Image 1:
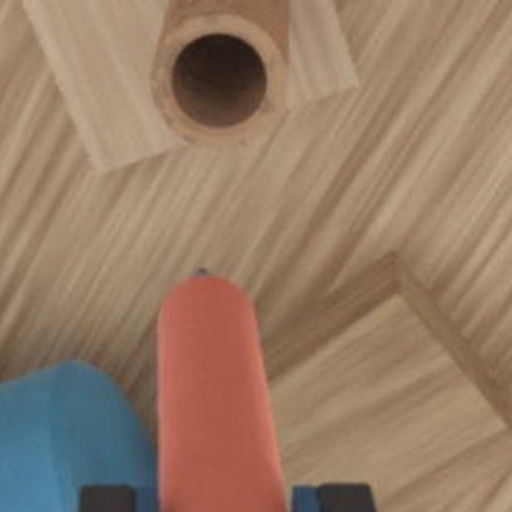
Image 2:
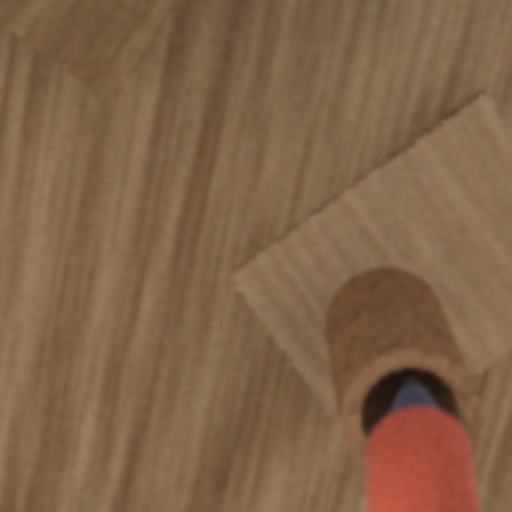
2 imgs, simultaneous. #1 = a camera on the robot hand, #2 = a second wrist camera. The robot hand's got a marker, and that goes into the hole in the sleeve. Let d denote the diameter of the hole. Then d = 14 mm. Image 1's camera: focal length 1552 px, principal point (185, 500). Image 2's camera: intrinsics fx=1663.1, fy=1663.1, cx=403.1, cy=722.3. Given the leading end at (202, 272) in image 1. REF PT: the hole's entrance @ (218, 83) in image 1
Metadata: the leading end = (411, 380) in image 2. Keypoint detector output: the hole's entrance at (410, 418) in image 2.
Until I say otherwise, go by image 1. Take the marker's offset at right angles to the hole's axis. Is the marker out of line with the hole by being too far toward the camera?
No
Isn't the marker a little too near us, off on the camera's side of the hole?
No
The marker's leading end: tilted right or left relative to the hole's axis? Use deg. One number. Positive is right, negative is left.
-4
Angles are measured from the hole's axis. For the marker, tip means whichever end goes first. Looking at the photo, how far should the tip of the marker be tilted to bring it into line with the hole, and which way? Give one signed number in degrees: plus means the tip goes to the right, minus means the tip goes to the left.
4°
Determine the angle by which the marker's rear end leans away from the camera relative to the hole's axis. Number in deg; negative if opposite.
-7
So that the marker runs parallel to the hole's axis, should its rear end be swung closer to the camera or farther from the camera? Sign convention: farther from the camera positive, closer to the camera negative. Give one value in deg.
7
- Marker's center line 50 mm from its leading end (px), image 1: (215, 425)
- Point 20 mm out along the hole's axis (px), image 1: (212, 131)
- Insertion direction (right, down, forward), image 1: [0.06, -0.54, 0.84]
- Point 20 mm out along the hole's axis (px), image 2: (425, 469)
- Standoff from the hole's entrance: 30.5 mm
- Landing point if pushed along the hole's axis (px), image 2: (390, 310)
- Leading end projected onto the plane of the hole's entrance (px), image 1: (213, 186)
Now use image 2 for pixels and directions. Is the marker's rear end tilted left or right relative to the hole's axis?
Left
